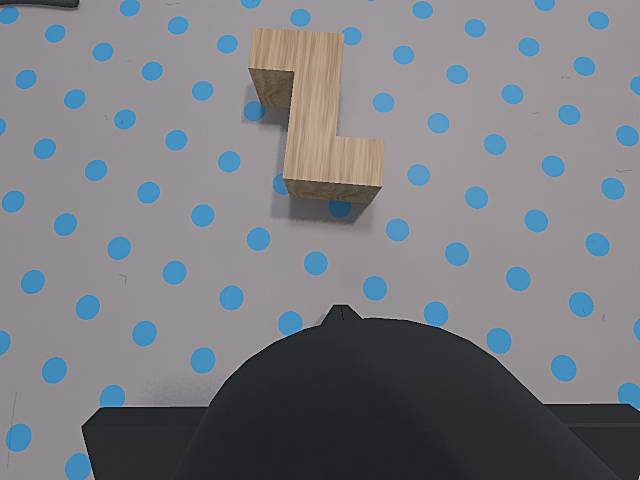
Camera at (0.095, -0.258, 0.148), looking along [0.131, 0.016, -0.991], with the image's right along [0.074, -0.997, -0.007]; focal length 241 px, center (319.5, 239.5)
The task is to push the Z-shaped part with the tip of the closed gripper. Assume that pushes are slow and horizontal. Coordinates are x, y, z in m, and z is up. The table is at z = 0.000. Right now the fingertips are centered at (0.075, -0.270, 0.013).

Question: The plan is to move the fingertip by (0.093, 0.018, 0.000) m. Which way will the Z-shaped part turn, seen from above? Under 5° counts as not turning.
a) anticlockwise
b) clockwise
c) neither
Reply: c

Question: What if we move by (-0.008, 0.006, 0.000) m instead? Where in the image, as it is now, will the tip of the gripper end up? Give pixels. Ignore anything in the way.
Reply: (328, 323)
